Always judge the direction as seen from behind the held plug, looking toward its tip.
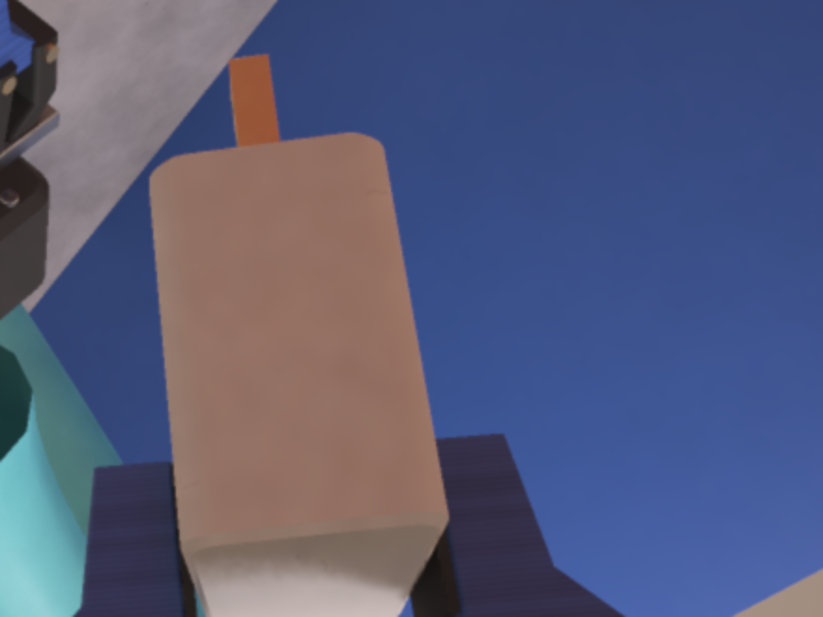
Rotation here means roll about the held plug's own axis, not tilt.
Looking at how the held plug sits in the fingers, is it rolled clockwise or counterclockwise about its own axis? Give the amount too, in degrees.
5° counterclockwise

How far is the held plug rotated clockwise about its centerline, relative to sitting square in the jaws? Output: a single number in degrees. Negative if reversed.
-5
